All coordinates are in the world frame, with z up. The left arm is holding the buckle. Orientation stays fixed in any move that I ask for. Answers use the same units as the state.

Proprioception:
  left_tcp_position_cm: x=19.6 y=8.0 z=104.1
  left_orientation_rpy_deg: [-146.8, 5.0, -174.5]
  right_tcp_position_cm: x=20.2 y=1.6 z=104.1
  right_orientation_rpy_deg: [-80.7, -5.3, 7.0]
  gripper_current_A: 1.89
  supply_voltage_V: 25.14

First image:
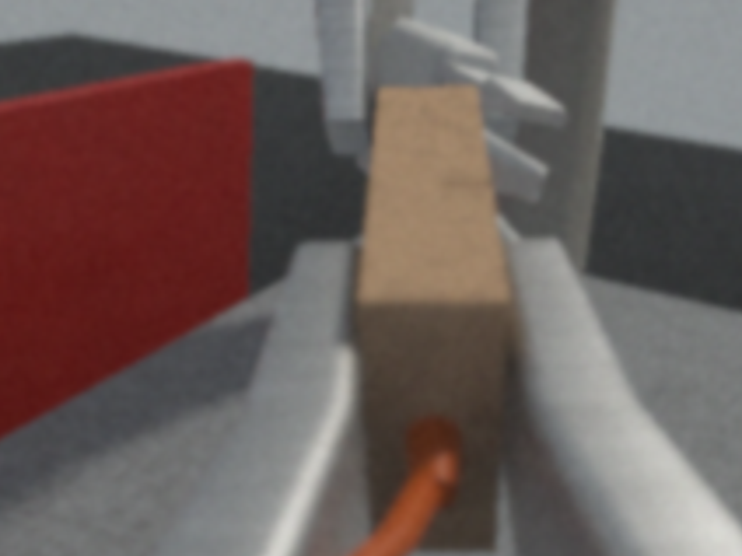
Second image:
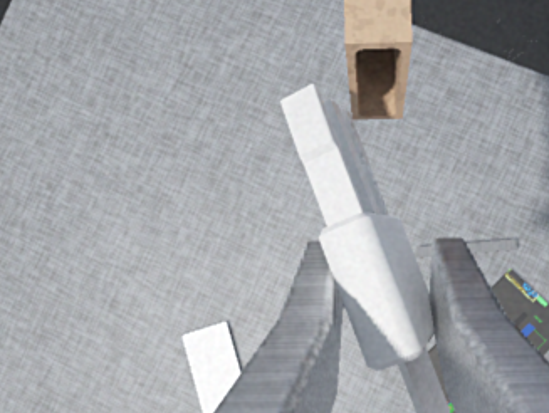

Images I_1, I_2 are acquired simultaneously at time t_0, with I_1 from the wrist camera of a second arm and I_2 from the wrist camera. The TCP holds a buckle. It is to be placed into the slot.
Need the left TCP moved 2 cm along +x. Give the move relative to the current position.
x=2.0 y=0.0 z=0.0
